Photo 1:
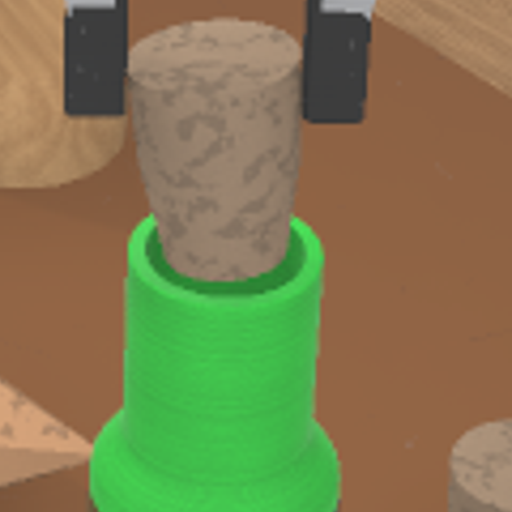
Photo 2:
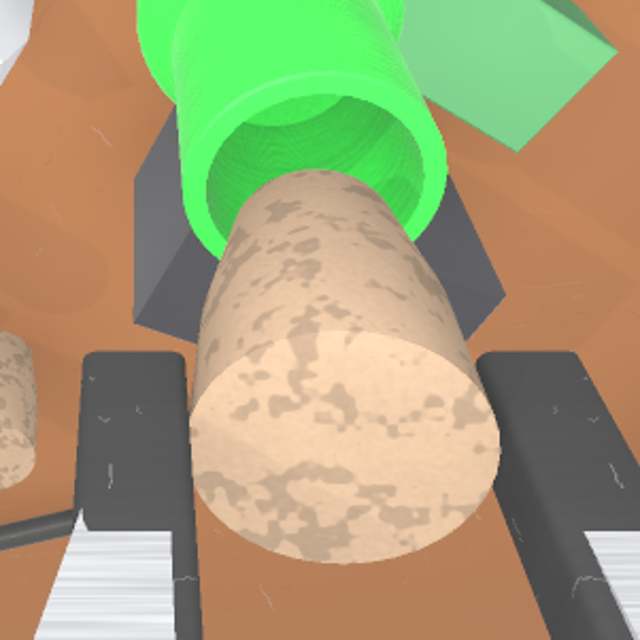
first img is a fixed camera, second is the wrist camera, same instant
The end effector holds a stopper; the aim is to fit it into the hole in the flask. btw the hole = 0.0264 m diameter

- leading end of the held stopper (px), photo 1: [225, 251]
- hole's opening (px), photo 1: [225, 250]
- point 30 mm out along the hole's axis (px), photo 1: [233, 95]
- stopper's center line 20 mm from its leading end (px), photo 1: [218, 141]
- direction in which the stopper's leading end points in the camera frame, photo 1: [0.11, 0.88, 0.47]
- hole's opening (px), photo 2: [314, 188]
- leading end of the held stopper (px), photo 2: [313, 240]
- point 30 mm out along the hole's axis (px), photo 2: [363, 374]
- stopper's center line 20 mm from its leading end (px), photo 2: [326, 347]
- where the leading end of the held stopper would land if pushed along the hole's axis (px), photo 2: [309, 222]
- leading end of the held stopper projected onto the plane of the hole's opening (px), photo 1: [225, 268]

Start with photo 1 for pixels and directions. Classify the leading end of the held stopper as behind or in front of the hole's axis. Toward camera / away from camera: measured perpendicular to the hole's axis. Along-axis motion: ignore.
in front

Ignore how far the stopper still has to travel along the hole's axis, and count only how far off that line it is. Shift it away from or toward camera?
Away

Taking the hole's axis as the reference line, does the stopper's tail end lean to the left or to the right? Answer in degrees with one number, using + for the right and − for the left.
-6

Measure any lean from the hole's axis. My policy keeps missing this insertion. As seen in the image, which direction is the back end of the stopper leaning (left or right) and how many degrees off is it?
Left, 6 degrees

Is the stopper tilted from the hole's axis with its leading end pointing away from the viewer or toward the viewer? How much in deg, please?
toward, 6 deg
